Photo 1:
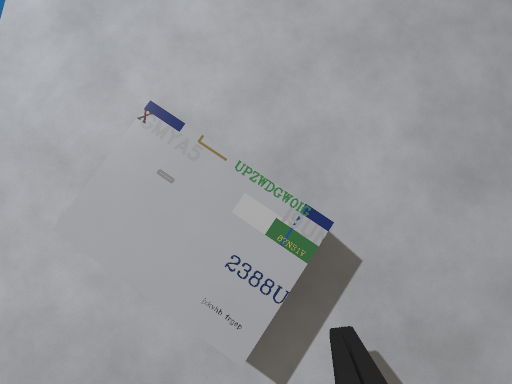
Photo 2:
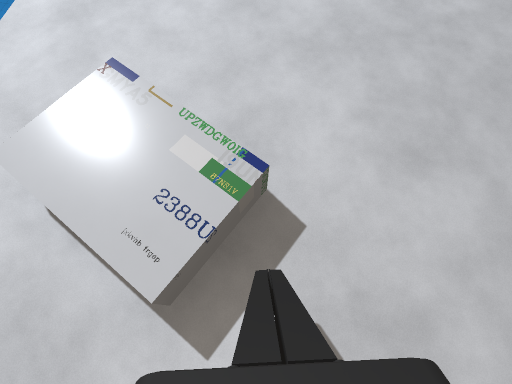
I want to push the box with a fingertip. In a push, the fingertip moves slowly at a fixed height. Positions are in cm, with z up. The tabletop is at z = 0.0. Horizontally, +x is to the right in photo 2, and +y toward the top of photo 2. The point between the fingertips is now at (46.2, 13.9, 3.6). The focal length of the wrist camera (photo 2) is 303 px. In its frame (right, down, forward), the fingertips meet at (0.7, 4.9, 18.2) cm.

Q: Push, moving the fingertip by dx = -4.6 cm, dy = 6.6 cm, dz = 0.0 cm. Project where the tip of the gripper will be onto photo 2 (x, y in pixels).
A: (199, 174)

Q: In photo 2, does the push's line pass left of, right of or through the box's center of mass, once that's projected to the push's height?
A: Right of it

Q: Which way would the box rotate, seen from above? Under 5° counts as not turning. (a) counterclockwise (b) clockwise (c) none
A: a

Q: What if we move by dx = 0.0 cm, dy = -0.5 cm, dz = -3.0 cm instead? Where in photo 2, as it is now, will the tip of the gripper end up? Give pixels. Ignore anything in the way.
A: (266, 286)

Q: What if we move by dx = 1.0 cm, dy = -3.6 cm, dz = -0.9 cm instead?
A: (285, 337)

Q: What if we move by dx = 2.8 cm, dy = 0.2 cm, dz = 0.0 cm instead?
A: (313, 269)

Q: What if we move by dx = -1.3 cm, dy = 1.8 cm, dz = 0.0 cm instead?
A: (246, 243)

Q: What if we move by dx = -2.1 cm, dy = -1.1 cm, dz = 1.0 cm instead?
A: (231, 290)

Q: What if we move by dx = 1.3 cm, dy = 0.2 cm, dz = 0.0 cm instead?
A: (289, 269)

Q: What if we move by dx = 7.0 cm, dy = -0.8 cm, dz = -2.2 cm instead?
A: (372, 290)
